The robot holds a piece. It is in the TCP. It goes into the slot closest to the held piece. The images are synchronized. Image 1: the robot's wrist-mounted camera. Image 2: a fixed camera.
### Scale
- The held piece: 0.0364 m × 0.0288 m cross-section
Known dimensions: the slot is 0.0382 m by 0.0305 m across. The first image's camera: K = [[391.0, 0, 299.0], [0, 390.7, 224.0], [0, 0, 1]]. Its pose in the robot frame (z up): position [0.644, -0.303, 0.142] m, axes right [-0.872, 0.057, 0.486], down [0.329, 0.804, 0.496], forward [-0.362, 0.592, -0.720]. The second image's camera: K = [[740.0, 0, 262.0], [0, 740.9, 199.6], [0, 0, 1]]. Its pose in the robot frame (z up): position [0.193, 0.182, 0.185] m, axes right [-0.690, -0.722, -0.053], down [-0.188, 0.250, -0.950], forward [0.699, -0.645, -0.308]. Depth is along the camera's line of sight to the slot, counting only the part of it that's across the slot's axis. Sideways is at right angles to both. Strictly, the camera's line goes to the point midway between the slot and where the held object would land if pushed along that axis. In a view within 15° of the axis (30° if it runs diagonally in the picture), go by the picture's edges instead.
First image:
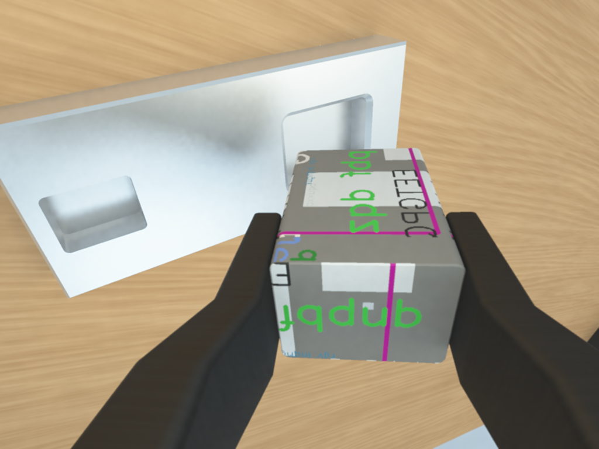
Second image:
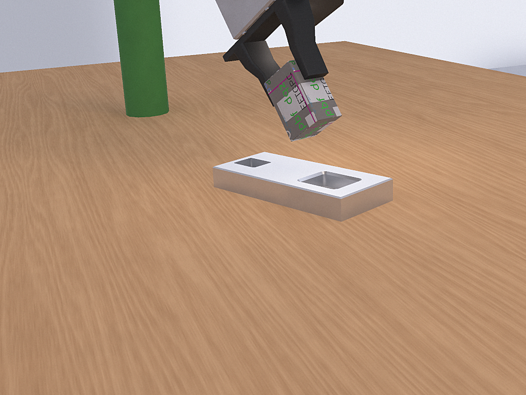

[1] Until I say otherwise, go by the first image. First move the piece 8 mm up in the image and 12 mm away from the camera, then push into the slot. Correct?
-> Not yet. Tilt the piece's back end 21.3° up in the image and 27.9° away from the camera, pivoting on its leading end. Then make that move, and push it straight in.
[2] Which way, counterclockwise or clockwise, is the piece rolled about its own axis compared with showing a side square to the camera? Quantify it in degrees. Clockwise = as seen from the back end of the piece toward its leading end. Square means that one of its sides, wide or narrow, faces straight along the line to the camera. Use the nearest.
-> Clockwise, 3.4°
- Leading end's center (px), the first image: [356, 191]
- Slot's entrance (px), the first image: [329, 144]
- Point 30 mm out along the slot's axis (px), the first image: [376, 174]
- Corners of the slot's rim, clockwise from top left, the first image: [284, 119], [369, 97], [366, 165], [290, 191]
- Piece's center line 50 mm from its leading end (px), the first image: [362, 309]
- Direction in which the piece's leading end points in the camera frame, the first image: [0.10, -0.57, 0.82]
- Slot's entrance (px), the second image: [329, 179]
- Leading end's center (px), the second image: [316, 128]
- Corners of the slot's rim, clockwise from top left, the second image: [298, 180], [324, 171], [360, 179], [334, 188]
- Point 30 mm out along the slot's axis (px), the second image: [328, 142]
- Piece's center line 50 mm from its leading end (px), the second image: [289, 73]
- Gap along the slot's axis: 39 mm
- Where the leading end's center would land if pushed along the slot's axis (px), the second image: [317, 176]
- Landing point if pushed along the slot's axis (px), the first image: [297, 147]
